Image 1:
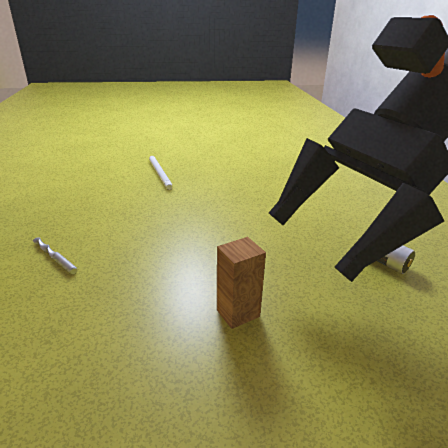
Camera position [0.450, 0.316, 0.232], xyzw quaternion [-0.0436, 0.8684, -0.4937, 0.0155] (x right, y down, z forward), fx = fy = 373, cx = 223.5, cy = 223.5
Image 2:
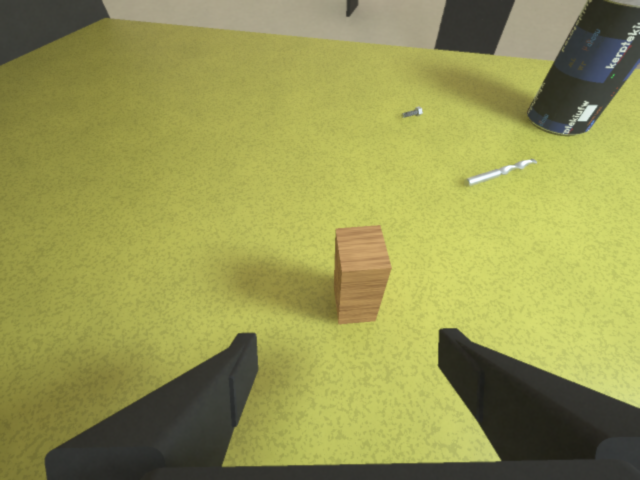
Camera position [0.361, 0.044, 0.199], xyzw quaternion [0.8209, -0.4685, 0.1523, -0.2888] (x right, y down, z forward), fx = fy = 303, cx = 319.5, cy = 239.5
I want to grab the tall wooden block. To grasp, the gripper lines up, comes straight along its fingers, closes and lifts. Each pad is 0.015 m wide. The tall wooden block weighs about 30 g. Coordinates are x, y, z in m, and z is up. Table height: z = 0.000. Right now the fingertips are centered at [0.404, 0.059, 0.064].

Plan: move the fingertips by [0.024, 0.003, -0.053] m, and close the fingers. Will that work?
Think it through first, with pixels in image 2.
Open fingertips: [293, 344] and [421, 341]
Their height above the table: 0.011 m
Way in: clear.
Between the pads: nothing. They close 0.016 m to the side of it.
Answer: No

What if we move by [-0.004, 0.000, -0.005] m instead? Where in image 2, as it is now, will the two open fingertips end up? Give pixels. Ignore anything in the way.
[254, 363] and [431, 359]

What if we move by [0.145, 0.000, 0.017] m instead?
[392, 147] and [515, 144]

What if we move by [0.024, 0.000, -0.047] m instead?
[297, 342] and [427, 339]
